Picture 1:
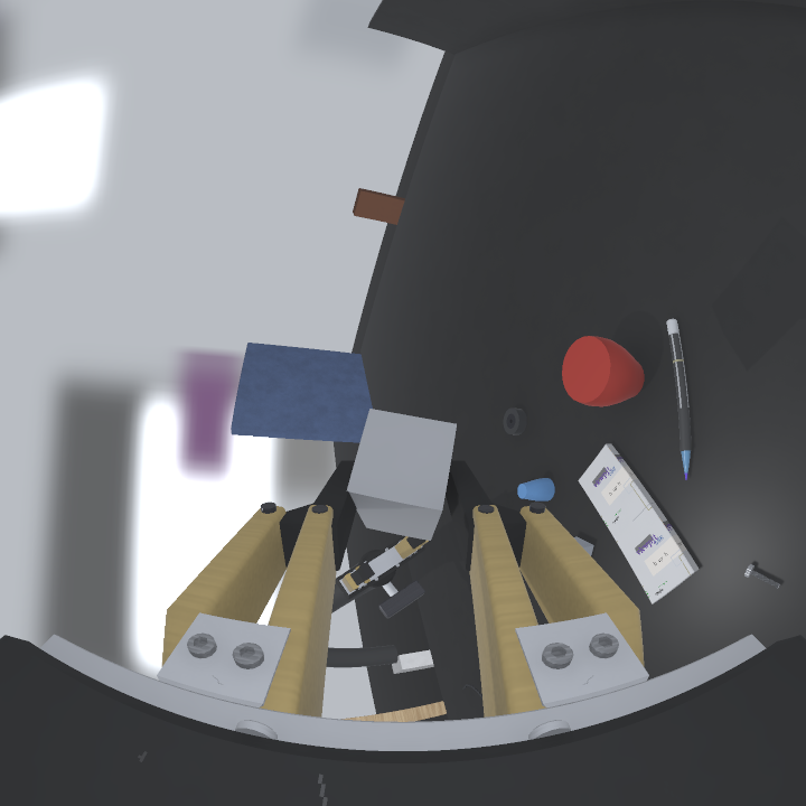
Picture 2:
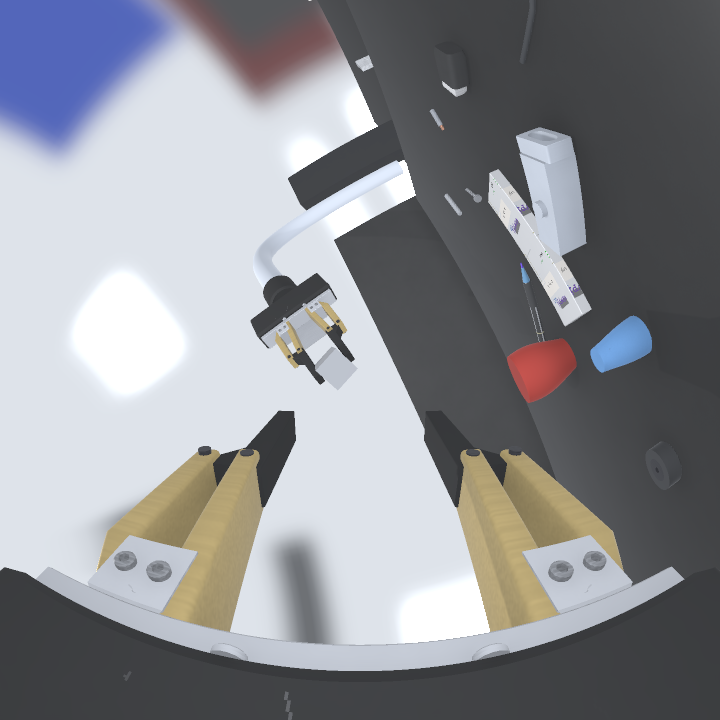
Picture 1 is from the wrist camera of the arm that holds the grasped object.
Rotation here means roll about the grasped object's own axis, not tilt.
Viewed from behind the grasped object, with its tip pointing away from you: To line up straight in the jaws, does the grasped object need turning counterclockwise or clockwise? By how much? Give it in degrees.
12 degrees counterclockwise

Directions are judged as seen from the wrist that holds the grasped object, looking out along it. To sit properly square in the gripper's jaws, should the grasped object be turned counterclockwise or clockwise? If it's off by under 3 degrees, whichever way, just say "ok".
Counterclockwise

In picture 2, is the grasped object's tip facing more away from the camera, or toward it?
Toward

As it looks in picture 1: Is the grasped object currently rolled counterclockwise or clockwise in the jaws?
Clockwise
